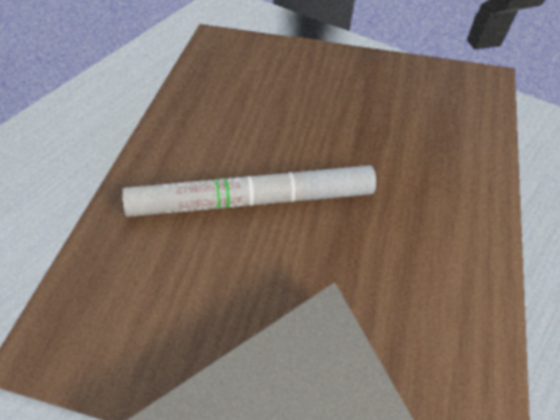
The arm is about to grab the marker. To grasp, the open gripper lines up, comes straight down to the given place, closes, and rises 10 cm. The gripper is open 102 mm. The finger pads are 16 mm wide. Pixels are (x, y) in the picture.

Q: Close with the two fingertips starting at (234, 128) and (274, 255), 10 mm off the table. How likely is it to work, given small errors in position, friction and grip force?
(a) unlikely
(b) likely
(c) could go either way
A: c
